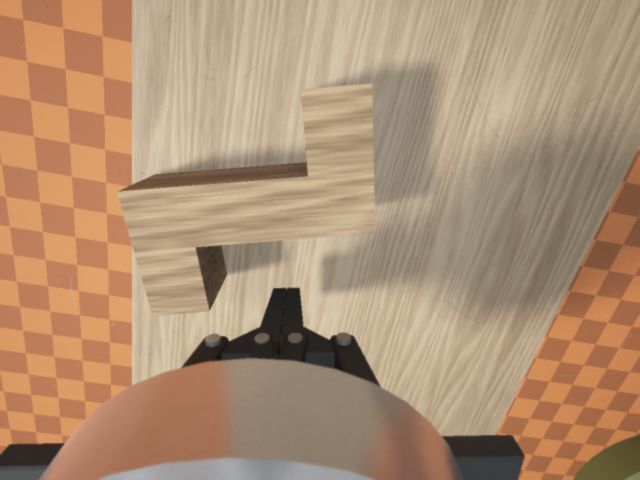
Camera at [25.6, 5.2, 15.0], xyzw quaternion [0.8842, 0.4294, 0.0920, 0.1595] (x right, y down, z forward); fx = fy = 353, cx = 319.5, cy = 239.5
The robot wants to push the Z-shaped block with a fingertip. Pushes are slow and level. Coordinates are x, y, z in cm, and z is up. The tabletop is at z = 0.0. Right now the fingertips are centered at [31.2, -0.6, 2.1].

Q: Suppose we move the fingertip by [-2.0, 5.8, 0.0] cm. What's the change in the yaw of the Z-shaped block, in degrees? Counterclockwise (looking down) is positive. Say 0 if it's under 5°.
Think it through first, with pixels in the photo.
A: The push goes from [287, 307] to [372, 187].
In the photo, it goes mostly up.
The center of mass is at [256, 201]. Projected to the push's height, it's at [254, 205].
The push's line passes right of the center of mass.
Pushing up, right of the center of mass, turns it counterclockwise.
Answer: 19
